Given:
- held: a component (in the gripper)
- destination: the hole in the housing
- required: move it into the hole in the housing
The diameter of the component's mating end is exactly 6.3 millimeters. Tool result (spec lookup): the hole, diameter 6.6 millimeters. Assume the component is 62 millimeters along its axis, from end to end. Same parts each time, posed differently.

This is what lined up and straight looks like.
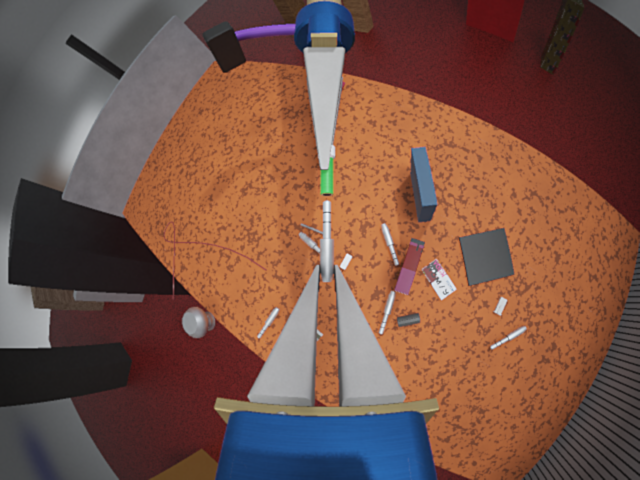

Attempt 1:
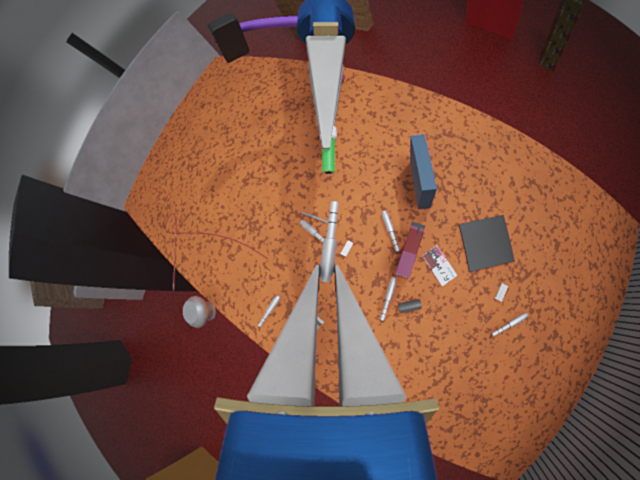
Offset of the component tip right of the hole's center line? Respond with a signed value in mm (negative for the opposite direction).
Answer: 4.7
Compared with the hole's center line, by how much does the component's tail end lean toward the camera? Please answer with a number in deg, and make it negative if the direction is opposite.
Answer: 1
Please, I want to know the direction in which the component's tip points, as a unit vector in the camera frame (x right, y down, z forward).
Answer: [0.12, -0.99, 0.11]
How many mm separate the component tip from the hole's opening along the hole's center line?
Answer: 24.9 mm

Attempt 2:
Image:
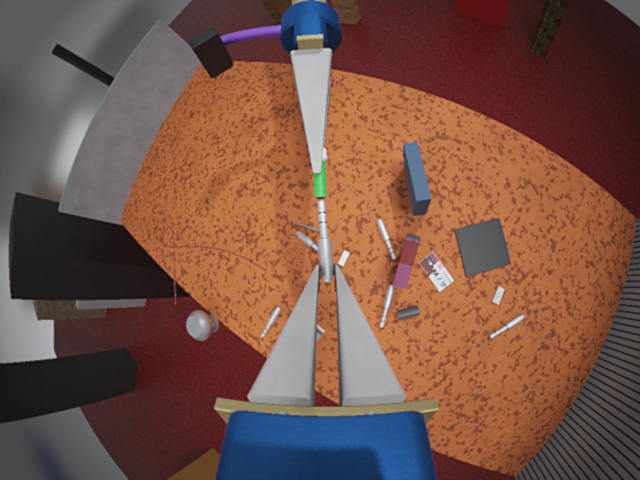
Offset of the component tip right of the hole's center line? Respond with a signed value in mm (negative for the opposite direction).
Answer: 0.2
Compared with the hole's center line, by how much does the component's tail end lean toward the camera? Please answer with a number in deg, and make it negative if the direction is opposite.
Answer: 1
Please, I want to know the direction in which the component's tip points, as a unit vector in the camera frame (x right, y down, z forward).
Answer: [-0.09, -0.99, 0.09]
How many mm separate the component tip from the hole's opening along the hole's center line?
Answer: 4.1 mm

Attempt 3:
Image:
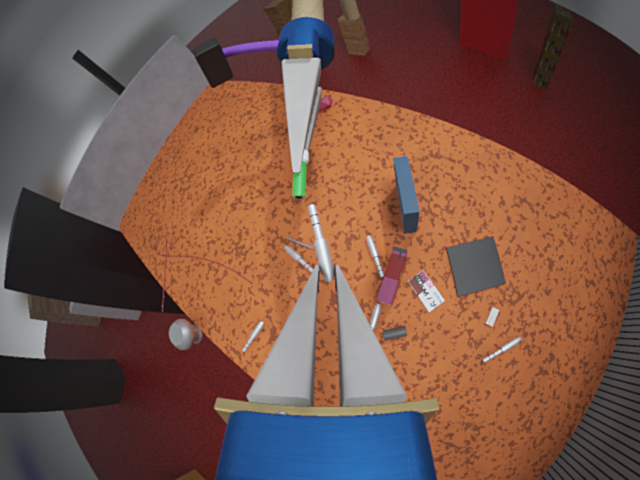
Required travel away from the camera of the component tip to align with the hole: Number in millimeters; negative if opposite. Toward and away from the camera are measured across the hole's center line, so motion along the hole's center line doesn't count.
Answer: -3.5
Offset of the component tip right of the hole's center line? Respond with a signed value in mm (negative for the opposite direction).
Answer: 10.1
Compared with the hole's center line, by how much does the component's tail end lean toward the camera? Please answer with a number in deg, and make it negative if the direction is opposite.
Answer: 2
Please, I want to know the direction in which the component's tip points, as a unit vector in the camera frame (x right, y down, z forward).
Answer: [-0.24, -0.95, 0.22]
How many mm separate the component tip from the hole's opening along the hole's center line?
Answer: 5.4 mm

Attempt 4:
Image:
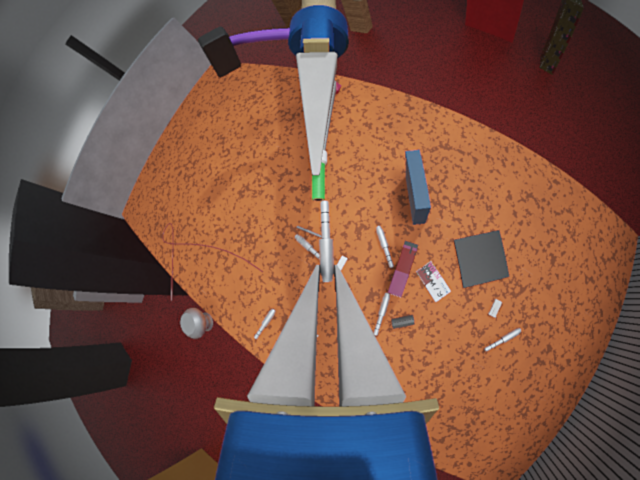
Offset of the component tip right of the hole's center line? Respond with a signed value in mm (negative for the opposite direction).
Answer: 4.9
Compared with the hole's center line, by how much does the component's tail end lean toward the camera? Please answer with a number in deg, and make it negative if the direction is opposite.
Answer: 0
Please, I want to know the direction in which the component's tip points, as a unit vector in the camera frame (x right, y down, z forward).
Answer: [-0.04, -0.99, 0.11]
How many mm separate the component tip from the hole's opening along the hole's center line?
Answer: 2.8 mm

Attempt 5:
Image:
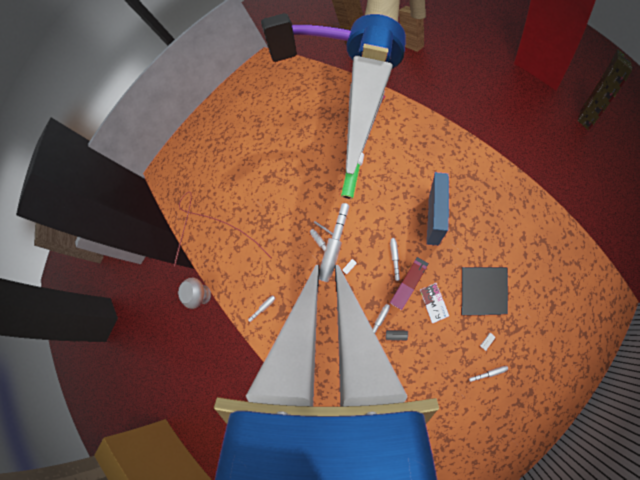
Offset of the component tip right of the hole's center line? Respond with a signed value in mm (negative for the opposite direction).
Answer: 0.2
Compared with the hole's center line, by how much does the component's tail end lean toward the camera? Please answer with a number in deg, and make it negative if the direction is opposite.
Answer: 0
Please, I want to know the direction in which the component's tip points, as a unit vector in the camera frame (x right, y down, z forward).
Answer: [0.28, -0.95, 0.12]
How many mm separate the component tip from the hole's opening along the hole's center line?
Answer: 9.1 mm

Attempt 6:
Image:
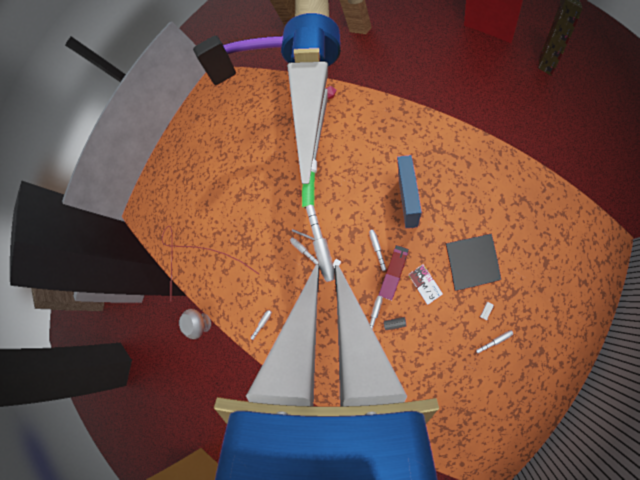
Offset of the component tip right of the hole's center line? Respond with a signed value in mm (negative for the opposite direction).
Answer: 1.1
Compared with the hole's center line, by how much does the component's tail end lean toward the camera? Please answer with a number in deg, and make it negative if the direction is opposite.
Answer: 8
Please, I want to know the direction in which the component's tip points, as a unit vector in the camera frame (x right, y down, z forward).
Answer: [-0.27, -0.94, 0.22]
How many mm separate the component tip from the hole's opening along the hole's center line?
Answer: 0.8 mm

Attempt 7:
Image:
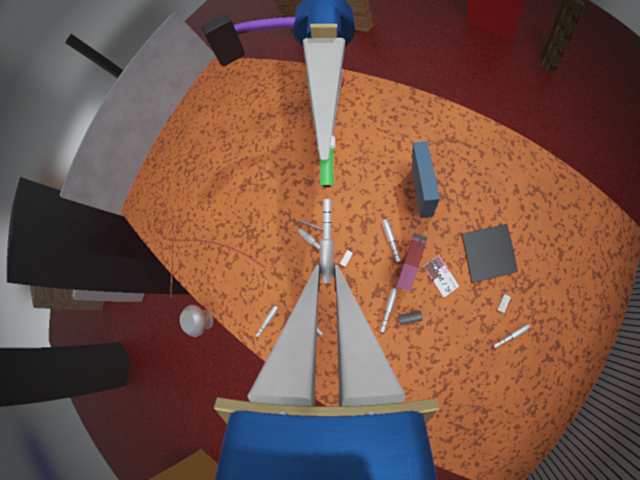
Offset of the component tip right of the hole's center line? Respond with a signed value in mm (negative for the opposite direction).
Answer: 0.2
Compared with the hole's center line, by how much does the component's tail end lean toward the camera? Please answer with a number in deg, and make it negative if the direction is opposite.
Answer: -13
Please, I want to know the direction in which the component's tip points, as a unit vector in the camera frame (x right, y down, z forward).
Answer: [0.00, -0.99, -0.12]
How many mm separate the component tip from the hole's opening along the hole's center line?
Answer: 11.6 mm
